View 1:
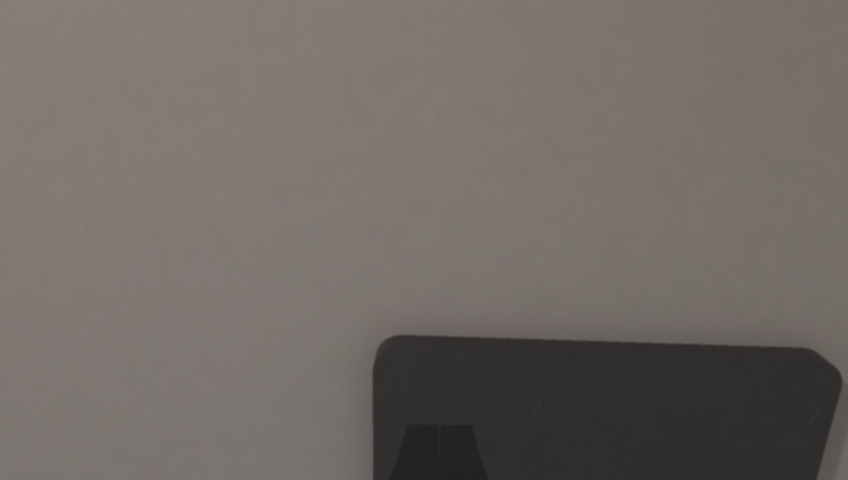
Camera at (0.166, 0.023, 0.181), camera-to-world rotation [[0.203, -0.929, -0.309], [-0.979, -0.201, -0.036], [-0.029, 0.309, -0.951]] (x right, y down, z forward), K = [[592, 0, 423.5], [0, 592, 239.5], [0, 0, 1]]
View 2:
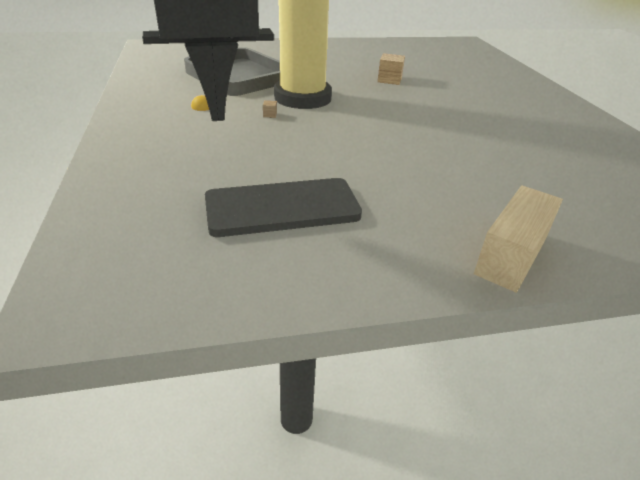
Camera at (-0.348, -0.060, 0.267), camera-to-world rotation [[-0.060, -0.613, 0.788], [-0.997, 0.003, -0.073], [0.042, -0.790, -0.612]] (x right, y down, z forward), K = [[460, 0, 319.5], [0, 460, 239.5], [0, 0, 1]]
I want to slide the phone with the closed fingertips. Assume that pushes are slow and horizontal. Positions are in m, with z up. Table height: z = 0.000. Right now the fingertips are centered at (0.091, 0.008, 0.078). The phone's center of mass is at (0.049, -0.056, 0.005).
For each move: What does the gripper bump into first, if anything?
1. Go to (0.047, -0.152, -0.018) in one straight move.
The phone
